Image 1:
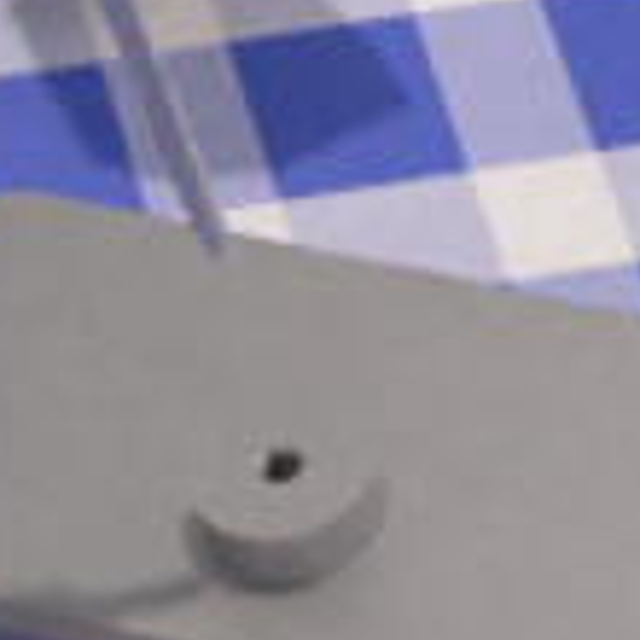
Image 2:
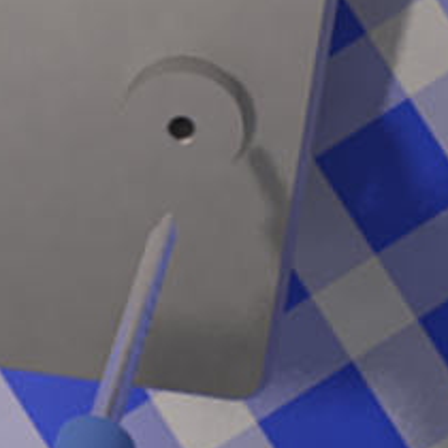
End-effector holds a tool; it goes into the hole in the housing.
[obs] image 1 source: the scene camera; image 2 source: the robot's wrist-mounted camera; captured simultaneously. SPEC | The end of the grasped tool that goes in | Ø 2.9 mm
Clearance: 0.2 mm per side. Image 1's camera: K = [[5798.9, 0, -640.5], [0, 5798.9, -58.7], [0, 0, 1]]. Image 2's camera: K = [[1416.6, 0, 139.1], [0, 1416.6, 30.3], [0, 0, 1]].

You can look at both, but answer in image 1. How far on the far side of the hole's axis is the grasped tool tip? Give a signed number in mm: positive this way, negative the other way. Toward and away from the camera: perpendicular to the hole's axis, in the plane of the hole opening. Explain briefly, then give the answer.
Image 1: tip at [226, 267], hole at [280, 464]
Image 2: tip at [171, 214], hole at [181, 129]
Let g be the gap along the axis, d the offset away from image 1's camera, and s the offset to the right in image 1
s ≈ 1.2 mm
In image 1 it looks 16.4 mm out along the axis: 0.67 g + 0.74 d = 16.4
In image 2 it looks -0.1 mm across the axis (right is positive): -0.79 d - 0.62 s = -0.1
Solving: g = 25.4 mm, d = -0.8 mm
Answer: -0.8
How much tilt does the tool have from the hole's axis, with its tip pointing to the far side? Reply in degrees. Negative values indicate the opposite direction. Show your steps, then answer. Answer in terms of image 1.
If it were straight, the tool would be seen about 44° from end-on
It's seen about 55° from end-on
Its tail end leans 55 - 44 = 11° to the far side, so its tip points to the near side
Answer: -11
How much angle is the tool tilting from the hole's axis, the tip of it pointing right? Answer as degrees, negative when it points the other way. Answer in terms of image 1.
2
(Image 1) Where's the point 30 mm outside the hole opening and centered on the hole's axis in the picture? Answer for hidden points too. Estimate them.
[197, 227]
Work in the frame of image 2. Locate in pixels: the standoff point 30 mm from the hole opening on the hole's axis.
[168, 245]
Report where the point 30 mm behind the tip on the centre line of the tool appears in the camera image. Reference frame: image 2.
[111, 400]
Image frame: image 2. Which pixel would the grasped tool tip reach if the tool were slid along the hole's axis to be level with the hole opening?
[181, 120]
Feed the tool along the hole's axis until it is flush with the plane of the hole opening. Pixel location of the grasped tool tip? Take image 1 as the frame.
[295, 467]
